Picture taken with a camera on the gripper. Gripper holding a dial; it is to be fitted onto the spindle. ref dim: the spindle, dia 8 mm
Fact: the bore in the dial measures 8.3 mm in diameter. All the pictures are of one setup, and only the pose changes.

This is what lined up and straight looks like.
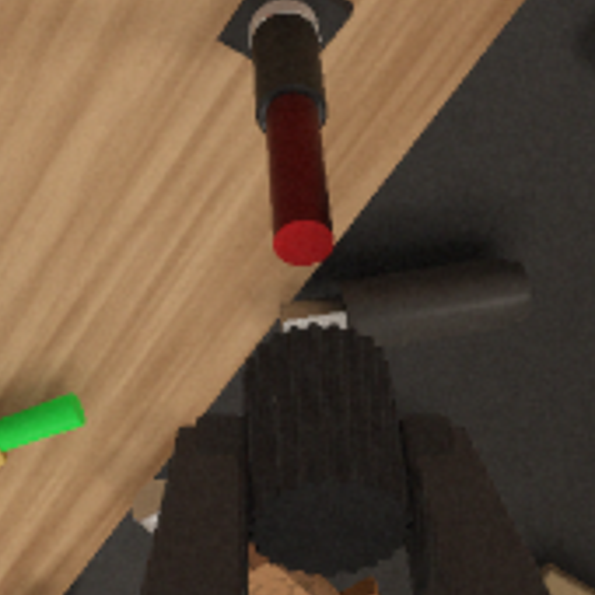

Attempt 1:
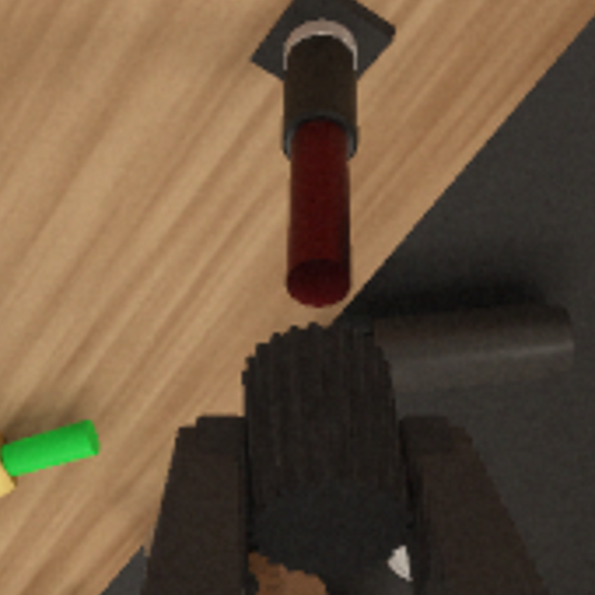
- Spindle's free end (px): (318,283)
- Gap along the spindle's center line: 12 mm

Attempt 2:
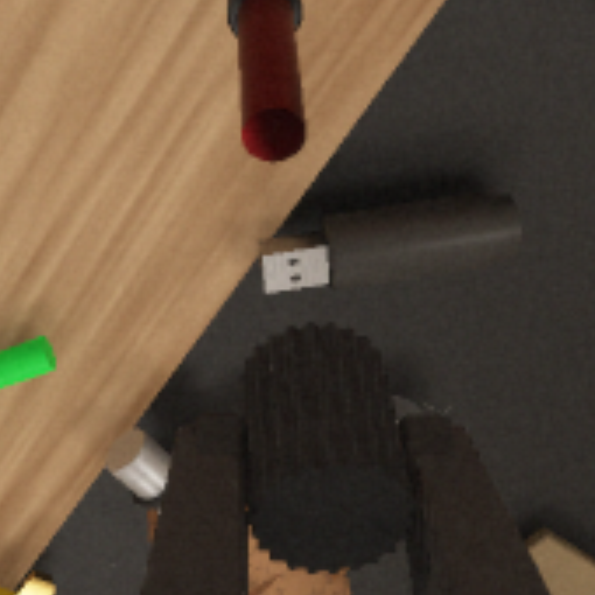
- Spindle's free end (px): (274,135)
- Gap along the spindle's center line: 25 mm

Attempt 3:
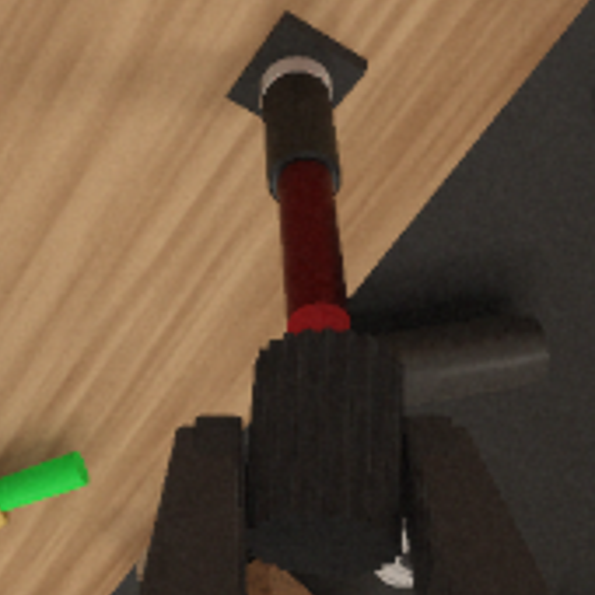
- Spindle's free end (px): (318,326)
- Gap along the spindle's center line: 12 mm

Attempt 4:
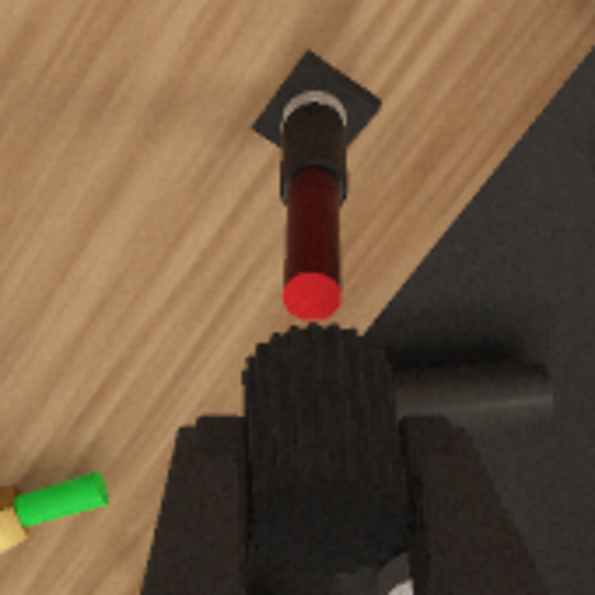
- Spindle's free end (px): (311,297)
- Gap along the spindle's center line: 24 mm

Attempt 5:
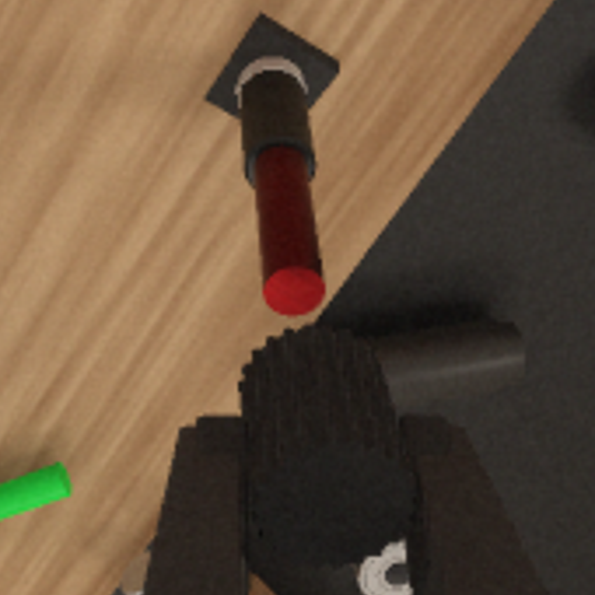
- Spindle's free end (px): (294,292)
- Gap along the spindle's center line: 16 mm

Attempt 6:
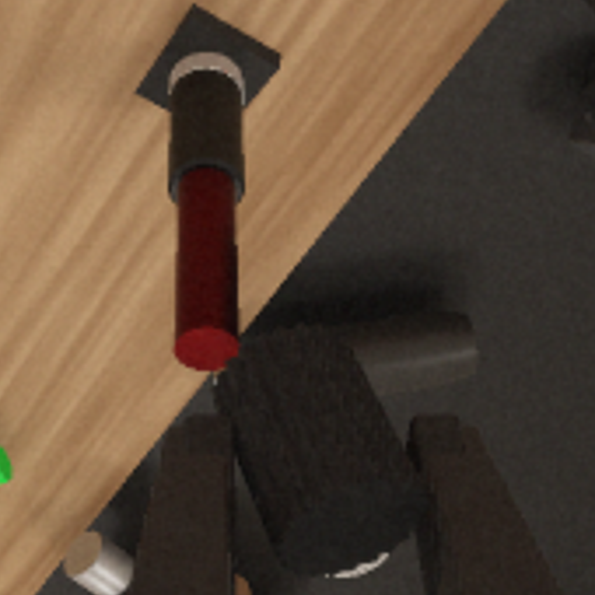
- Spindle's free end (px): (206,350)
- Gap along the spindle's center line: 5 mm
